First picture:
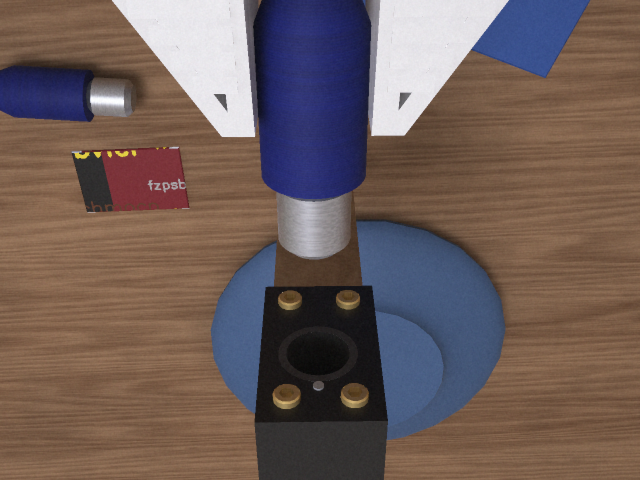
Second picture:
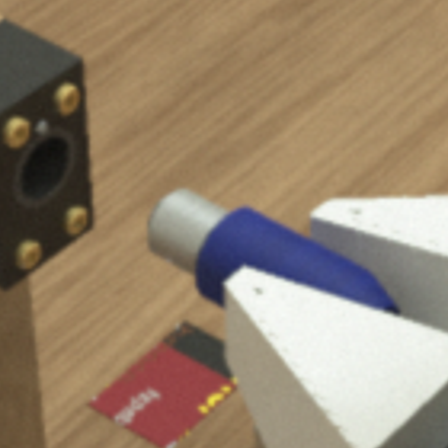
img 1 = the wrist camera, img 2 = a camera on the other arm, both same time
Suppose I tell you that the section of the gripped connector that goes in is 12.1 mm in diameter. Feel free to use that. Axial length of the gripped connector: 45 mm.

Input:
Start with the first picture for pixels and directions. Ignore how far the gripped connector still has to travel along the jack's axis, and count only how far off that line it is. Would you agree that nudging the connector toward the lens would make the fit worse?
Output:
Yes

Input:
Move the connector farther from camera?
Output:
Yes

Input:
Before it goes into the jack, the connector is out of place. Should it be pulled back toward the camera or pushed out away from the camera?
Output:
Pushed out
